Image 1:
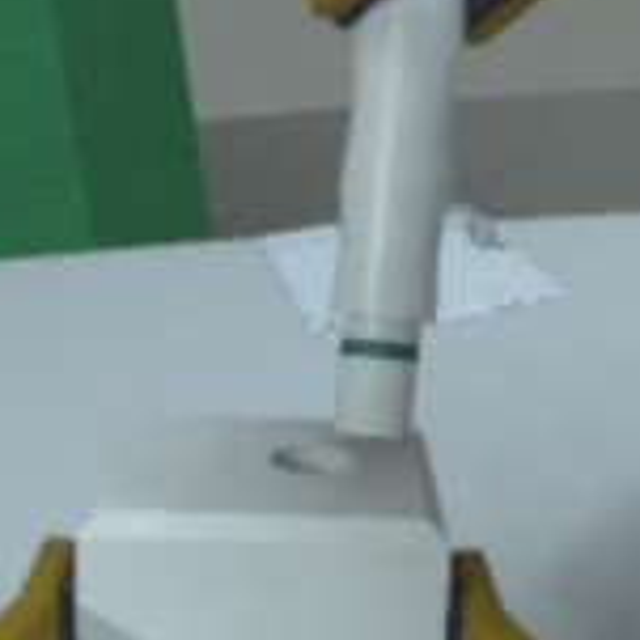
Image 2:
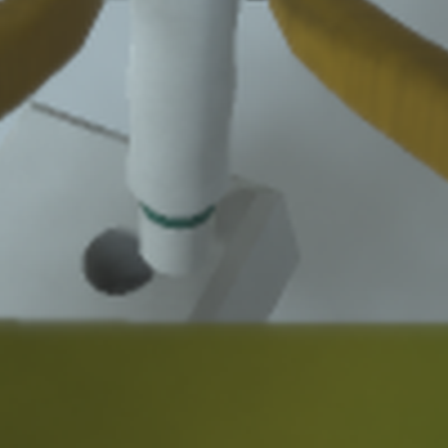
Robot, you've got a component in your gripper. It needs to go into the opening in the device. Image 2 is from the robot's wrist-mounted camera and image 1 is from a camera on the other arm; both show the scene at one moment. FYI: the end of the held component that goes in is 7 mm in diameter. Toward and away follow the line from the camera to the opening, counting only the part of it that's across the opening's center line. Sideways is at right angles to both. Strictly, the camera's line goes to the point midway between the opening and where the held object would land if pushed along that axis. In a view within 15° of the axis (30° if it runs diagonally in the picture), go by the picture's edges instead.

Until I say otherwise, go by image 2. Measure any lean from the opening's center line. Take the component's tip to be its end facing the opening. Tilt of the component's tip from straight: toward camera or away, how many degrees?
Toward, 9°
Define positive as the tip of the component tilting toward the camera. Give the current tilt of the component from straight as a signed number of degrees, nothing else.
9
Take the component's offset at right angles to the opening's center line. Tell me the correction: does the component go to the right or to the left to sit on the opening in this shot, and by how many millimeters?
To the left, 5.4 millimeters
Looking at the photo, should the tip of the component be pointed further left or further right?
It should be pointed further right.
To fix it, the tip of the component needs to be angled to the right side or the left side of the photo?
It needs to be angled to the right side.
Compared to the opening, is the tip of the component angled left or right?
Left.
